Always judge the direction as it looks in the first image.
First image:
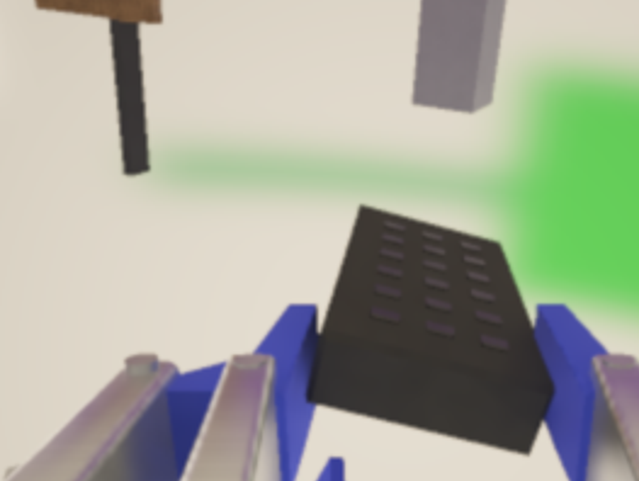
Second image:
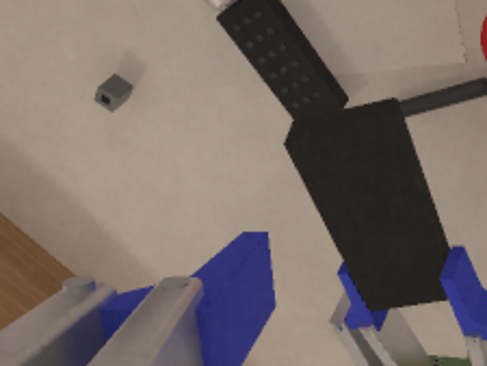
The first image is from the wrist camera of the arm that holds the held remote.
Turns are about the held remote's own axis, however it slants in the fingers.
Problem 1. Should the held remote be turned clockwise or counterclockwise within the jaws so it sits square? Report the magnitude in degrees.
Counterclockwise, 15 deg
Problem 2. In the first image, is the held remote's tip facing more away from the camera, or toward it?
Away
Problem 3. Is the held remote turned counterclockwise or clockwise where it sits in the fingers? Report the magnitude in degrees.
Clockwise, 15 deg
